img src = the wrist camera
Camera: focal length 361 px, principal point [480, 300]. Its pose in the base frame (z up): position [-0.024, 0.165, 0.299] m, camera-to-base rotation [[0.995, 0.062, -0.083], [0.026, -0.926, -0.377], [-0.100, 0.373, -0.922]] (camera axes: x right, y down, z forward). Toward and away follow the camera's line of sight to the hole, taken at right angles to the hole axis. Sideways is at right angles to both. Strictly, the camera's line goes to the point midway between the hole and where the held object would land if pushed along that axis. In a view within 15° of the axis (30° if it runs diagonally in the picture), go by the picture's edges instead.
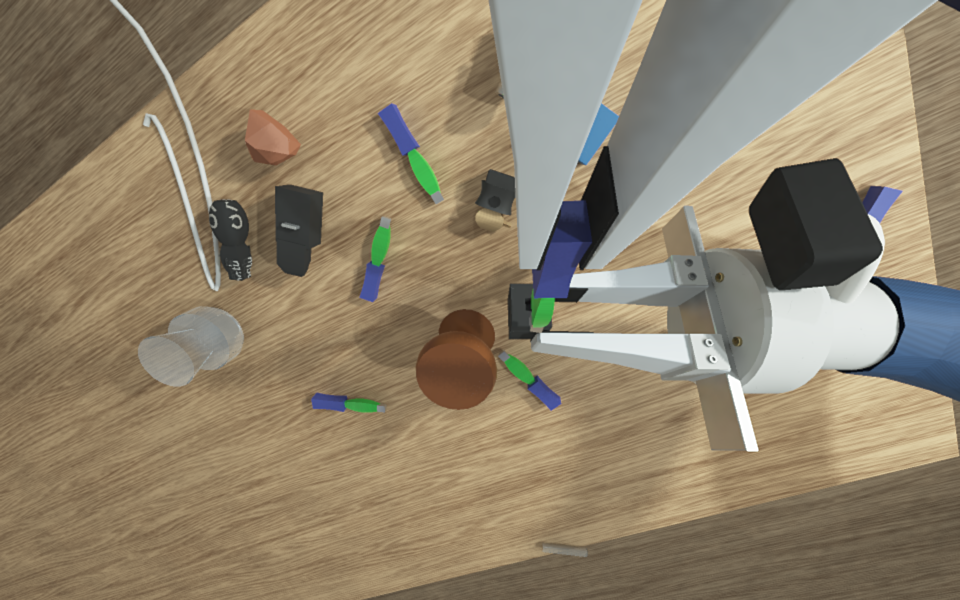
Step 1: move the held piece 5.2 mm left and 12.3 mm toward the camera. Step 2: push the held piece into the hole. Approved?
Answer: No. That move goes the wrong way. Shift the held piece 5.2 mm left and 12.3 mm away from the camera. Then slide it straight in.

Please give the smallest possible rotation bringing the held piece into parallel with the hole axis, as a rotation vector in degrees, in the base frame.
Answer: [2, 1, -1]

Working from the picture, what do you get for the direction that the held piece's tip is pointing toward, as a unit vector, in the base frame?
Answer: [-0.02, -0.73, -0.69]

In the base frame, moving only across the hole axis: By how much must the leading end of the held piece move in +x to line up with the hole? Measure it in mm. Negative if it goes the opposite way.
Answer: -1.6
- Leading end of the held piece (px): [535, 325]
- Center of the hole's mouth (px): [530, 304]
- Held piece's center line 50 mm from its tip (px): [551, 271]
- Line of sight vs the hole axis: 22°
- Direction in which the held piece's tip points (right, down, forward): [0.03, 0.41, 0.91]
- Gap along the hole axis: 8.0 mm
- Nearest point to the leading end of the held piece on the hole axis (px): [532, 297]
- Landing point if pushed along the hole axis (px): [533, 330]
